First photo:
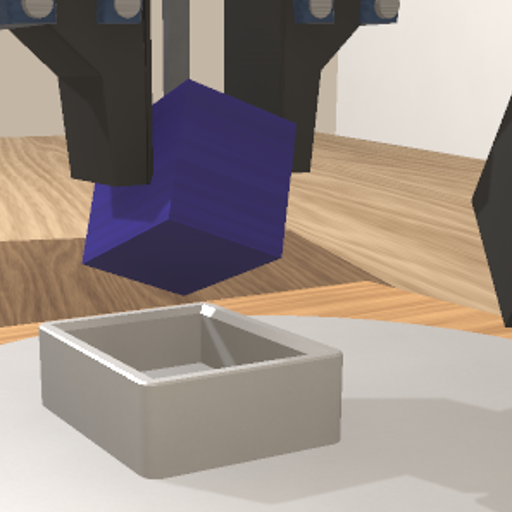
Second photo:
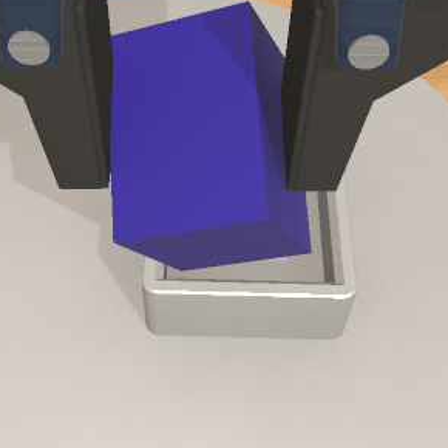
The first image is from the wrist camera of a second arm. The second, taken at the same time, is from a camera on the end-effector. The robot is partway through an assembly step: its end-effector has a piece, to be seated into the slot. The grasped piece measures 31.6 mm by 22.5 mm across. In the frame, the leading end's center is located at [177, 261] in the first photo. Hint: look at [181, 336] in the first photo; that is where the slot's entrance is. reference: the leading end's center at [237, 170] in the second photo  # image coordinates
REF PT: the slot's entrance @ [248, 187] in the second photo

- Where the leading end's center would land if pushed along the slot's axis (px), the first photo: [177, 327]
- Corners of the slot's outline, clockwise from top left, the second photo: [173, 110], [321, 113], [336, 278], [163, 273]

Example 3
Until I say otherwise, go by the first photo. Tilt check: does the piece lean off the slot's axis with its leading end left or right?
Left

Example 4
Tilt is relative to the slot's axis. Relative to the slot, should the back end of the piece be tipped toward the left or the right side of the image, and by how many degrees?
Toward the left side, 8 degrees

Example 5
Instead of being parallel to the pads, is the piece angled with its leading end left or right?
Left

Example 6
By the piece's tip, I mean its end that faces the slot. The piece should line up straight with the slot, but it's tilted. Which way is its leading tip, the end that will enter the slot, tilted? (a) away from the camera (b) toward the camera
b

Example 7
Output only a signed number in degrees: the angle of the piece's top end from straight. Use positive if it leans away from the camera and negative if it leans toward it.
30

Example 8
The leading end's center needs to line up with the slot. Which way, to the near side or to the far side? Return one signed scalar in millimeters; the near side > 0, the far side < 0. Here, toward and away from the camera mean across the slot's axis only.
7

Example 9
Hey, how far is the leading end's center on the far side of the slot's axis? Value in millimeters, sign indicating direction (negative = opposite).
7
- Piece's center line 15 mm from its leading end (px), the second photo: [206, 143]
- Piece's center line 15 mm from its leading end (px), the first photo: [187, 183]

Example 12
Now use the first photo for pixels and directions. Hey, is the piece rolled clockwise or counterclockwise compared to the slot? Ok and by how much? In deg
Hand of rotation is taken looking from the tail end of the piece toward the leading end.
Counterclockwise, 1°

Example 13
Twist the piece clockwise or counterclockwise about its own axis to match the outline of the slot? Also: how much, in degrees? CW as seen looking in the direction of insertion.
Clockwise, 1°
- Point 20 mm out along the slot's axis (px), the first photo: [180, 222]
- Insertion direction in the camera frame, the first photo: [0.02, 0.96, 0.27]
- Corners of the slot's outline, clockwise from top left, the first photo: [59, 324], [200, 306], [318, 350], [157, 375]
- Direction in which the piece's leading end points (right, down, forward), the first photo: [-0.14, 0.96, -0.24]
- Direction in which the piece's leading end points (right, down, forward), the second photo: [0.35, 0.22, 0.91]
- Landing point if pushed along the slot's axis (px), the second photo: [234, 213]

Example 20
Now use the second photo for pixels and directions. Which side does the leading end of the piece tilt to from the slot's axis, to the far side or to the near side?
Far side

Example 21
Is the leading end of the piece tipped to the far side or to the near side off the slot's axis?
Far side
